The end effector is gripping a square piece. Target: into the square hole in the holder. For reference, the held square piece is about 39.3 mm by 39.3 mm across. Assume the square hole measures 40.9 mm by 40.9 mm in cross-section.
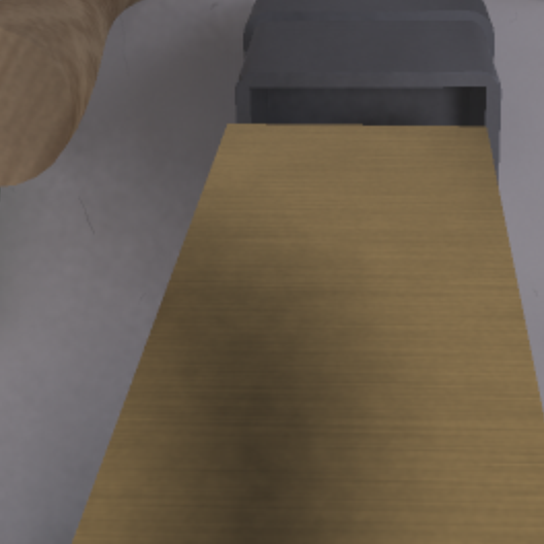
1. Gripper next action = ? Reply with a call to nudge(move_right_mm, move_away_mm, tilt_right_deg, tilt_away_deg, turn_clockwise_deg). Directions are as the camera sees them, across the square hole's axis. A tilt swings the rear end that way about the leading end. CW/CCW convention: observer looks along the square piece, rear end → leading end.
nudge(1.8, 3.3, 1, -1, 0)
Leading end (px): [356, 241]
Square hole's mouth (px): [368, 195]
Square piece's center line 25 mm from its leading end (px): [350, 327]
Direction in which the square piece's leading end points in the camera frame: [0.03, -0.32, 0.95]
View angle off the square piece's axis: 28°

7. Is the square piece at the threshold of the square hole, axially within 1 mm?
No
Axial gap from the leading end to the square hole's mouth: 24 mm
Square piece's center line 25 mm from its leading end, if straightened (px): [354, 325]
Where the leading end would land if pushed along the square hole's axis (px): [358, 178]
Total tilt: 1°
